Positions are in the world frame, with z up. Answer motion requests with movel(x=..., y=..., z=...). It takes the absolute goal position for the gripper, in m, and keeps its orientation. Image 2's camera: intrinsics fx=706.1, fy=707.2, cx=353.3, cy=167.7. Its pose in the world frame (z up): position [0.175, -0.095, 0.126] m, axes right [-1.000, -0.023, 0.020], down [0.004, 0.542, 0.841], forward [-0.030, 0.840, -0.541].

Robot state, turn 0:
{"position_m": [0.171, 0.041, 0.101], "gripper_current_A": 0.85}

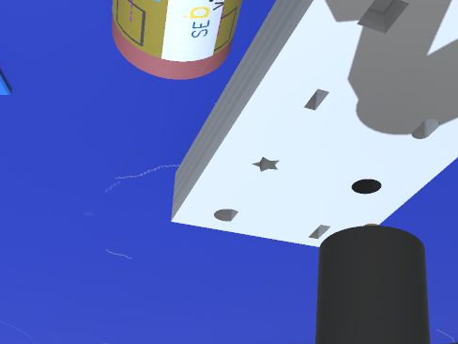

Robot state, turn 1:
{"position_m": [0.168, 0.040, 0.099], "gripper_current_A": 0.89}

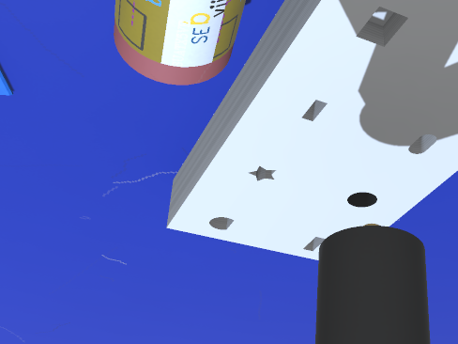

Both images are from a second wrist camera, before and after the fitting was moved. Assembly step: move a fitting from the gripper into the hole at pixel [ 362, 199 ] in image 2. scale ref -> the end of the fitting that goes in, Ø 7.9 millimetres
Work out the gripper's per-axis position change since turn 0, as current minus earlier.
[-0.003, -0.001, -0.002]
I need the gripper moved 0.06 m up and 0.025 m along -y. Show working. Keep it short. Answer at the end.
Now at [0.168, 0.040, 0.099]
Move by [0.000, -0.025, 0.060]
x: 0.168 + 0.000 = 0.168
y: 0.040 - 0.025 = 0.015
z: 0.099 + 0.060 = 0.159
Final answer: movel(x=0.168, y=0.015, z=0.159)
